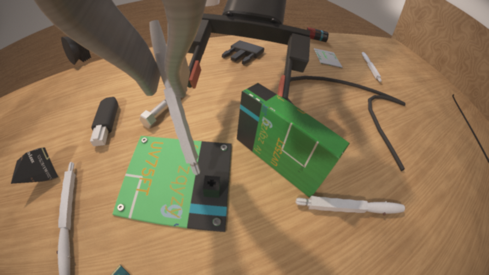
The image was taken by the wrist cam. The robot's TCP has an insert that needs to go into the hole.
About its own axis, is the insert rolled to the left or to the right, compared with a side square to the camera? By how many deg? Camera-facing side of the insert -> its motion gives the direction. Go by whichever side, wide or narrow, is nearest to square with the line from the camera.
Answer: Hard to tell from this view: probably between 32 degrees left and 6 degrees right. I'd look again from closer, or from another side.

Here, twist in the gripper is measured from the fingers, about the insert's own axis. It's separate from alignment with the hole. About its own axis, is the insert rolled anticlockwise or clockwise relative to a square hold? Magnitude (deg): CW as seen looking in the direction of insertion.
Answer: Can't tell exactly from this view: probably between 20 degrees clockwise and 17 degrees anticlockwise. I'd look again from closer, or from another side.

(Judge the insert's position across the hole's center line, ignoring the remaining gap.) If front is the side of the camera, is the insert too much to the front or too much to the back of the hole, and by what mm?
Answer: Too much to the back, 6 mm.

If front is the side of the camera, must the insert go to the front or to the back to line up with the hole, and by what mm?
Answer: To the front, 6 mm.

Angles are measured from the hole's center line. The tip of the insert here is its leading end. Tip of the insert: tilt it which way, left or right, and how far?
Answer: 12° to the left

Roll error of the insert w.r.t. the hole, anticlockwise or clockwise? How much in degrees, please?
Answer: Hard to tell from this view: probably between 11 degrees clockwise and 26 degrees anticlockwise. A closer look or another angle would help.

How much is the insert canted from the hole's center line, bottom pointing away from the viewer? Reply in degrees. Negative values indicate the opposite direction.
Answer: -31
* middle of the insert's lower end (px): (197,173)
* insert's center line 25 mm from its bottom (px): (184,136)
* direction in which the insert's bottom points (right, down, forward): [0.21, 0.92, 0.34]
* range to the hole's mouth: 13.4 cm
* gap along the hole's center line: 2 mm
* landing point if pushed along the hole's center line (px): (197,175)
